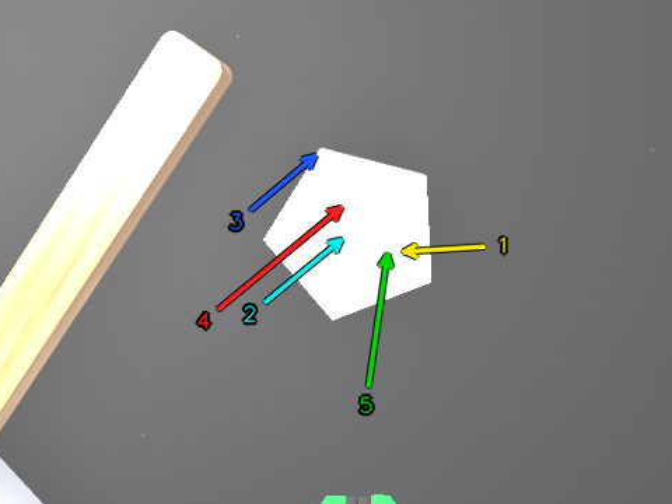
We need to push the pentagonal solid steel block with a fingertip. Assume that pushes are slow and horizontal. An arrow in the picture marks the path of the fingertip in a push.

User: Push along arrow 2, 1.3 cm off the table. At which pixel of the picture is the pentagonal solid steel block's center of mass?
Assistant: (354, 230)

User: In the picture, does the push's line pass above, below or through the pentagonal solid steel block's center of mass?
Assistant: Through it

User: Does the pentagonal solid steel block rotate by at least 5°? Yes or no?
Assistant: No
